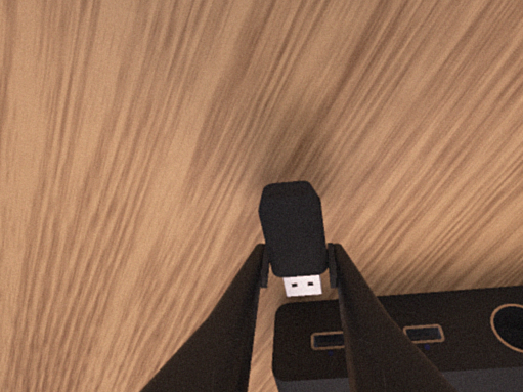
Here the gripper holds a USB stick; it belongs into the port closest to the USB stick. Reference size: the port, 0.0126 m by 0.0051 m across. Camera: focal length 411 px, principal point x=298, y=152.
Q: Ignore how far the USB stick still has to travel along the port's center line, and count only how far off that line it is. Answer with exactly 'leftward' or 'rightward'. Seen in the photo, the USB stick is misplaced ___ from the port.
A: leftward
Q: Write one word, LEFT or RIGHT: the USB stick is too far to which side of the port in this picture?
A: LEFT
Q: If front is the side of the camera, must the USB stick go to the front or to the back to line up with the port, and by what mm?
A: To the back, 2 mm.
